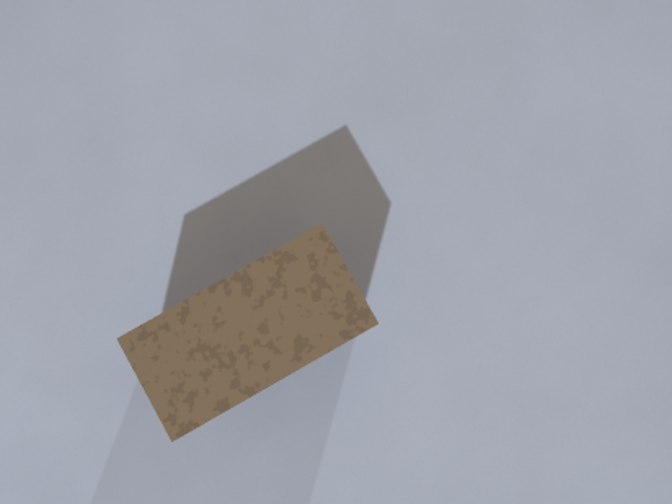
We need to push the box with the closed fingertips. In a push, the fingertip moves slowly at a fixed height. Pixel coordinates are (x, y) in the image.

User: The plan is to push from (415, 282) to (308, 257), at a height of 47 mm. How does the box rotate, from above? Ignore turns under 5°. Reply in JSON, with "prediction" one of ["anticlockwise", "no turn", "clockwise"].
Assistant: {"prediction": "anticlockwise"}
